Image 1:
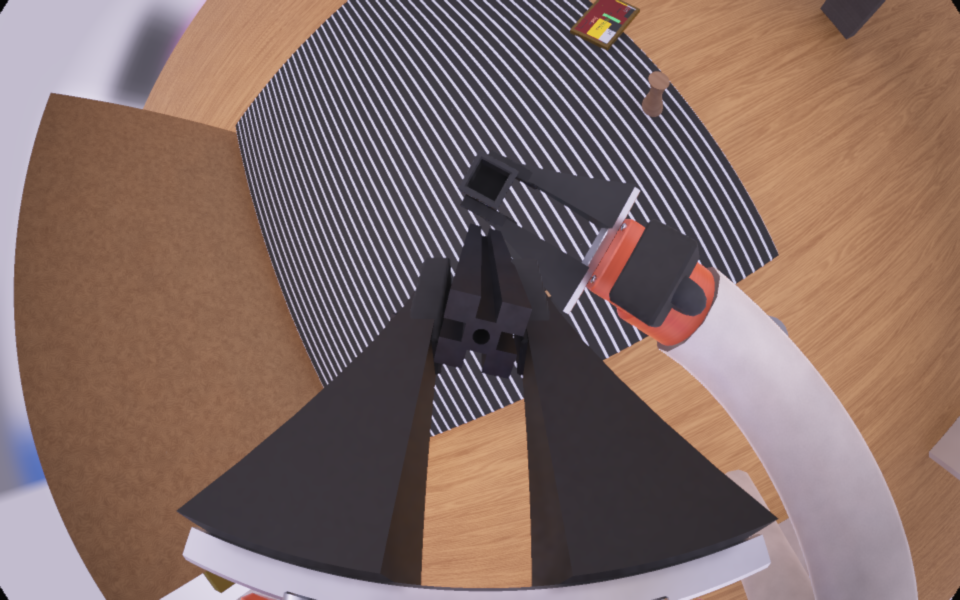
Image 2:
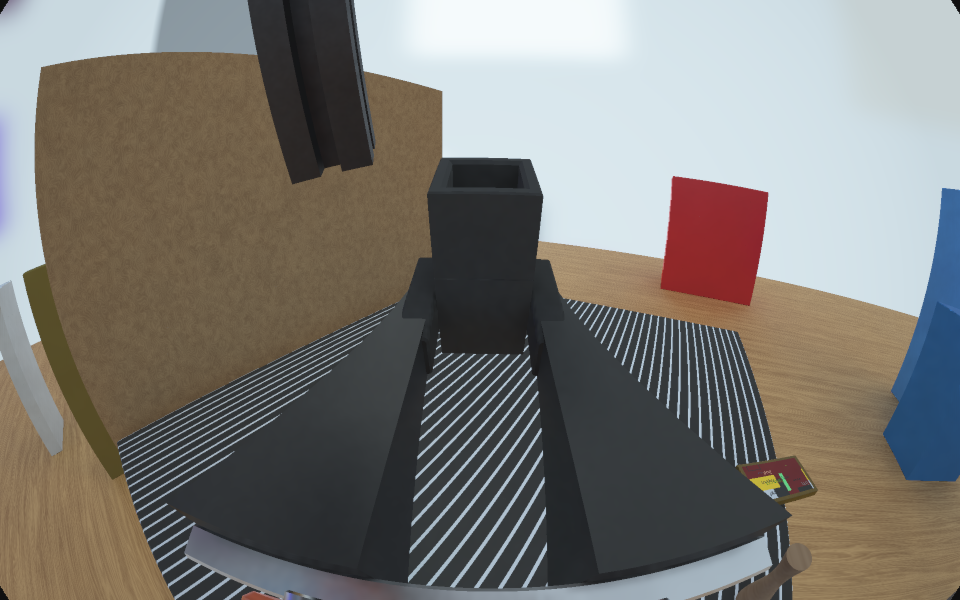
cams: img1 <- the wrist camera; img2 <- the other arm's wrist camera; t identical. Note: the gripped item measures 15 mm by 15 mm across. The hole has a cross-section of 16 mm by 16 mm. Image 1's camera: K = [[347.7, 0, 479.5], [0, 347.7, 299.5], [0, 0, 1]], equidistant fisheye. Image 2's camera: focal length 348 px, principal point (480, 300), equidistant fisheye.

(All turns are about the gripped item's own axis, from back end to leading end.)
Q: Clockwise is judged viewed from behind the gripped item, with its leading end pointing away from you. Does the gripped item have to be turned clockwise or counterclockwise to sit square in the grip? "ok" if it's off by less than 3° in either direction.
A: counterclockwise

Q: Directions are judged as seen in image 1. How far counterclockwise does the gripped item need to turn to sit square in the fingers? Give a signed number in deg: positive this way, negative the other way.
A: 14

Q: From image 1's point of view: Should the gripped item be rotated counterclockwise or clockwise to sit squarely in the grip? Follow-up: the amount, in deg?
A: counterclockwise, 14°

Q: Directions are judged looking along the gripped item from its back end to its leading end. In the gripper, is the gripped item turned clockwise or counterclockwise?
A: clockwise
